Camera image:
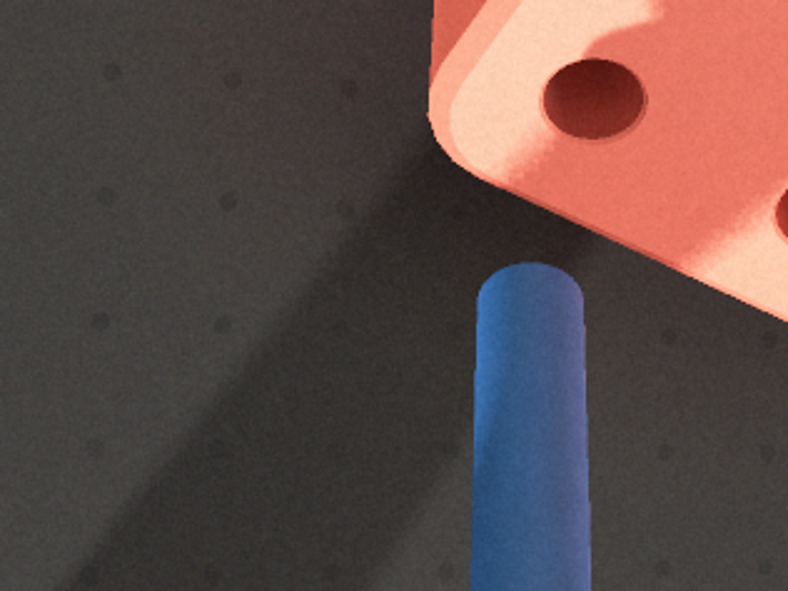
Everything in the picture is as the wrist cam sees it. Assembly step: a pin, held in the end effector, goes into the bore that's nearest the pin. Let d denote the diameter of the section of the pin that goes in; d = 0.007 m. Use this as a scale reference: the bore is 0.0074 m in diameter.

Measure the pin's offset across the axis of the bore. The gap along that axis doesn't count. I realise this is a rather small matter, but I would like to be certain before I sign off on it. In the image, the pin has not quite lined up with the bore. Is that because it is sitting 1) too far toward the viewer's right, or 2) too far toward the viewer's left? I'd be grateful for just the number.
2
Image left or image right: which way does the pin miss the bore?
Image left
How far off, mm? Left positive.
5 mm
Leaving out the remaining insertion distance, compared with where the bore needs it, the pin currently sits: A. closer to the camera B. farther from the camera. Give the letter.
A
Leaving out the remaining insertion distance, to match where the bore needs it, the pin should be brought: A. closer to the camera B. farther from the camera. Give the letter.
B
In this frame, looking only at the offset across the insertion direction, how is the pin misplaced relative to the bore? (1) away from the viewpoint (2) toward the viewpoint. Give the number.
2
